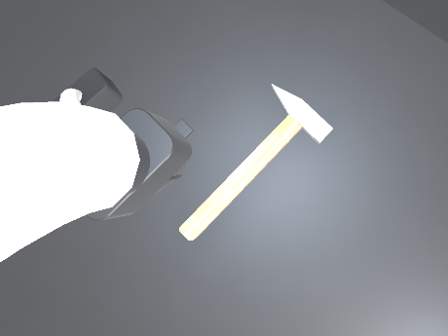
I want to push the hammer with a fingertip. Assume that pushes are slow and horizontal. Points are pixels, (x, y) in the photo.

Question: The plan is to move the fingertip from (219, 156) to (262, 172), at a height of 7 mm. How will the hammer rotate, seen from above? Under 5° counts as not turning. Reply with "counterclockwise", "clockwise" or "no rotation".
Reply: counterclockwise

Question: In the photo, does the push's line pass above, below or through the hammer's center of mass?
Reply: Below it

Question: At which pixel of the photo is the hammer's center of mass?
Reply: (296, 123)

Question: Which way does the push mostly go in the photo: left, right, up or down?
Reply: right
